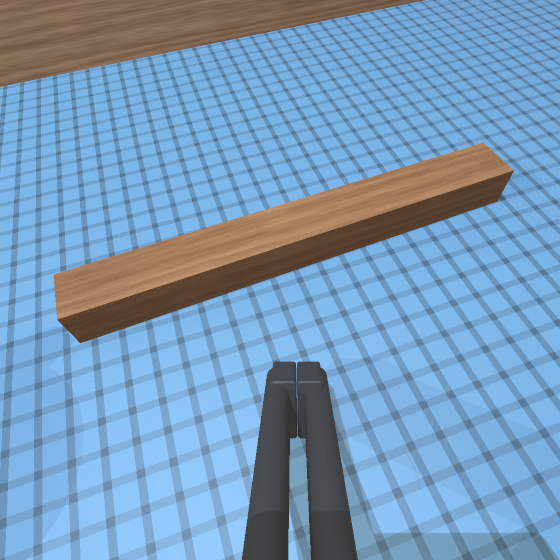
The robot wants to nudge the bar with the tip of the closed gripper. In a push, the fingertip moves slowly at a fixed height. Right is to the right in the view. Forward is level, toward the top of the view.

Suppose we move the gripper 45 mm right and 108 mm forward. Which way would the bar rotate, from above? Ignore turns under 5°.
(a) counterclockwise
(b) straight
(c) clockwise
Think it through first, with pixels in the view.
The push goes from (296, 387) to (380, 179).
In the view, it goes mostly up.
The center of mass is at (299, 234).
The push's line passes right of the center of mass.
Pushing up, right of the center of mass, turns it counterclockwise.
Answer: a
